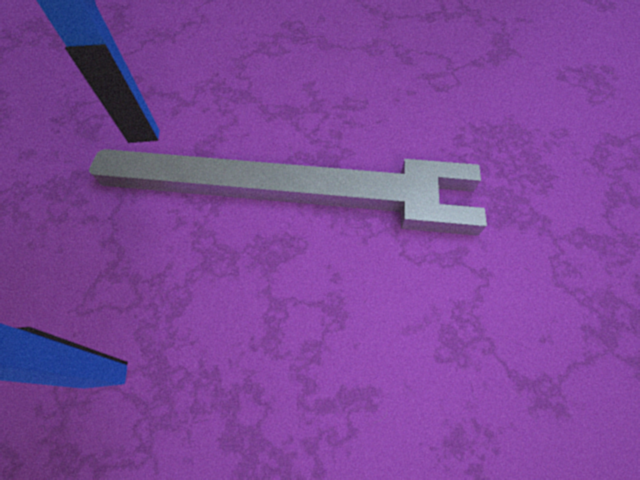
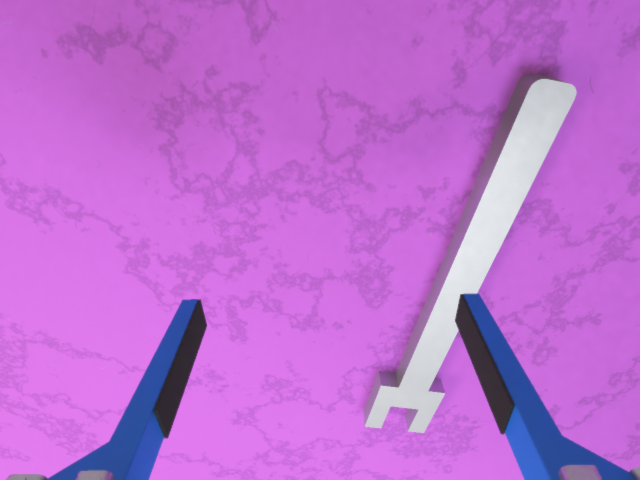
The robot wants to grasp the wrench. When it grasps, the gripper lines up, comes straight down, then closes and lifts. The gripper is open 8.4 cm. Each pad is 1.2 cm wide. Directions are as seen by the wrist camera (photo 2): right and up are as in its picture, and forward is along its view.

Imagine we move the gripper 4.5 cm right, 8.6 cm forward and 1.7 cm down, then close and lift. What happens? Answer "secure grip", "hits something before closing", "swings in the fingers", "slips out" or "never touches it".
secure grip

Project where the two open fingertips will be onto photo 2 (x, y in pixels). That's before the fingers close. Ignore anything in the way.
(330, 314) and (483, 311)

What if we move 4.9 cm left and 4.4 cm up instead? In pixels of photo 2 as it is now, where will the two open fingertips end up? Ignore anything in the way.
(58, 181) and (309, 174)

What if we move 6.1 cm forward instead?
(241, 289) and (413, 285)

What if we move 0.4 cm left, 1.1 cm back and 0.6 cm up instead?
(180, 300) and (455, 294)

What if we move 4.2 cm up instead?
(204, 186) and (457, 180)
